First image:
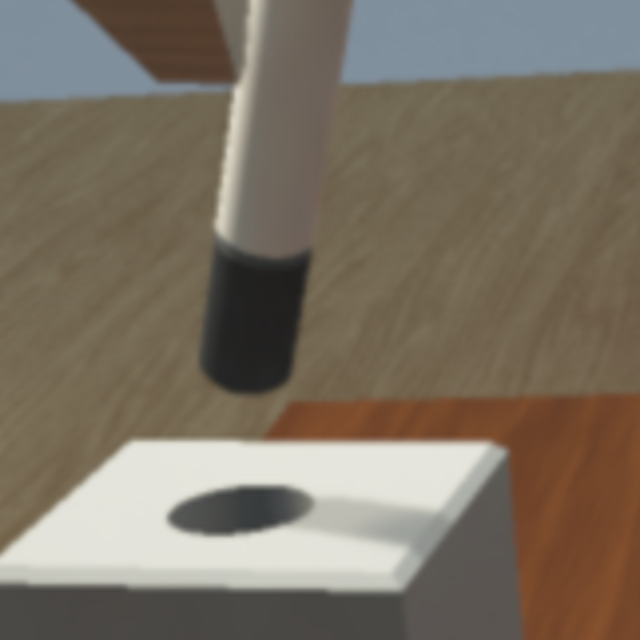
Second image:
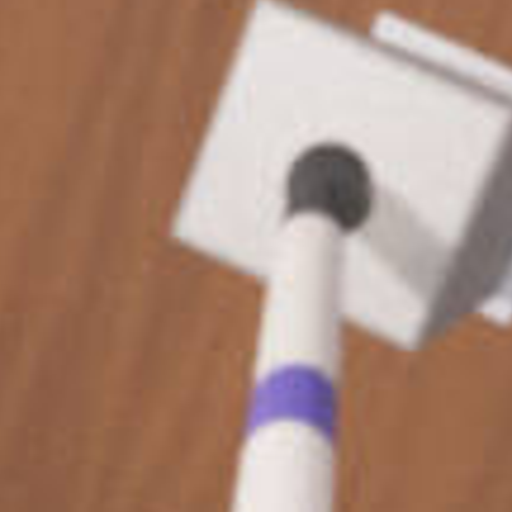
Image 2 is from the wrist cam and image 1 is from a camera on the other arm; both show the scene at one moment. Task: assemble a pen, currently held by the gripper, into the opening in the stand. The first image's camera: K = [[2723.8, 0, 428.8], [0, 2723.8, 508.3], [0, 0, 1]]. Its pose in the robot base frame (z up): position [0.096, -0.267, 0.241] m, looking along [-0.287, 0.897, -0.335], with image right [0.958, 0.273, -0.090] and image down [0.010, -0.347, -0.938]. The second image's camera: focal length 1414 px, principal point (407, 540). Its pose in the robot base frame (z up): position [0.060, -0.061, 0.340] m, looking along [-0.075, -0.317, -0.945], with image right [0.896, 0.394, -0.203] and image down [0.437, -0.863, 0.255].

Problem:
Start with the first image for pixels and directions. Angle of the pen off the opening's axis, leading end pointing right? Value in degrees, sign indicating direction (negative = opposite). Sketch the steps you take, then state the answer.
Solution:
Leading end at (243, 375)
20 mm back along its center line: (278, 150)
If it were straight, that would be at (212, 116)
The difference has a component of 59.4 px right
At about 13.82 px/mm, that's 59.4 / 13.82 = 4.3 mm
Its rear end leans asin(4.3 / 20) = 12° that way, so its leading end points left
Answer: -12
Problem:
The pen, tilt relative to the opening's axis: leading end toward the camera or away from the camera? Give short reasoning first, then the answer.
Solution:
If it were straight, the pen would be seen about 74° from end-on
It's seen about 55° from end-on
Its rear end leans 74 - 55 = 19° toward the camera, so its leading end points away from the camera
Answer: away
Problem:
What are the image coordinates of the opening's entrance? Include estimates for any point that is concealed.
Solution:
(240, 509)
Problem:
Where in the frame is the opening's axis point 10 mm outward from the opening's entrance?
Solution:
(225, 386)
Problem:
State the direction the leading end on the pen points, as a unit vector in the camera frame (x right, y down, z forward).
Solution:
[-0.16, 0.78, 0.61]
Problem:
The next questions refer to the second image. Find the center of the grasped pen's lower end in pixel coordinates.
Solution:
(316, 200)
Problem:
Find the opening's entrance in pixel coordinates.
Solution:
(329, 190)
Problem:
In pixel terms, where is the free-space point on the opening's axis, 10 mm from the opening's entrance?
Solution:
(306, 192)
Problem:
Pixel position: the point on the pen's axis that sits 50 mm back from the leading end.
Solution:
(293, 426)
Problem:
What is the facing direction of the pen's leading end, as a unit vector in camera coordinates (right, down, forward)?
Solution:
[-0.01, -0.58, 0.82]
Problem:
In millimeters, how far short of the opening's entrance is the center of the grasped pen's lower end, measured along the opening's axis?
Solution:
10.9 mm
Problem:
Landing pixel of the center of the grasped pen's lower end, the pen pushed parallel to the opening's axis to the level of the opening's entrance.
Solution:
(341, 197)
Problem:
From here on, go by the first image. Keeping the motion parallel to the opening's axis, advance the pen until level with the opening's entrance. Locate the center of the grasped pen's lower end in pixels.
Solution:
(259, 510)
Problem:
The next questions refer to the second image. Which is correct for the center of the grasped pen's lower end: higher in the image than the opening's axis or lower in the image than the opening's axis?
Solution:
lower
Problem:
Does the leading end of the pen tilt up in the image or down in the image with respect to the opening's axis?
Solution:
up
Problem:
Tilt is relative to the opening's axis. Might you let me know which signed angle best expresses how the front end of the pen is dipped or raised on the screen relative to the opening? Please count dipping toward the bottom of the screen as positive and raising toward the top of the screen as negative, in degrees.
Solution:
-20°
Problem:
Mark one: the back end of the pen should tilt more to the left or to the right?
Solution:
left
